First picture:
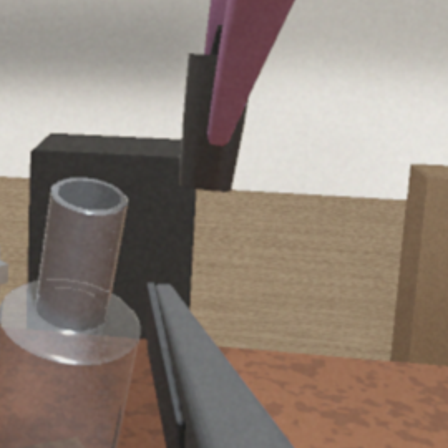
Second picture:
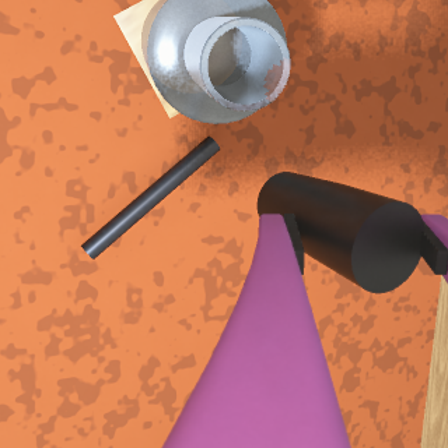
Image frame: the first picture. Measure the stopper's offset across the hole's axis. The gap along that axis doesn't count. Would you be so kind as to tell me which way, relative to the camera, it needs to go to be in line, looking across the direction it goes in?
Toward the camera

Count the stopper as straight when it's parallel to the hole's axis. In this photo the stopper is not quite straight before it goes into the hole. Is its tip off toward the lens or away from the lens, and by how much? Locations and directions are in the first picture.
Toward the lens, 18°

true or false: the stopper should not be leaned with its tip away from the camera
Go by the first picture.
false

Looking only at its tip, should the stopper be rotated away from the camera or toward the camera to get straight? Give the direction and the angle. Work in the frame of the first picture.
Away from the camera, 18°

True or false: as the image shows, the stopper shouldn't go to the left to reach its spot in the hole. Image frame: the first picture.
False

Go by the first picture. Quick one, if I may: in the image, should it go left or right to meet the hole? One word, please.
left

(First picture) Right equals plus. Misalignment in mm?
33.6 mm

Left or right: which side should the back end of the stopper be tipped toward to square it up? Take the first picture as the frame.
Right

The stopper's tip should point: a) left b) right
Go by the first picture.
a
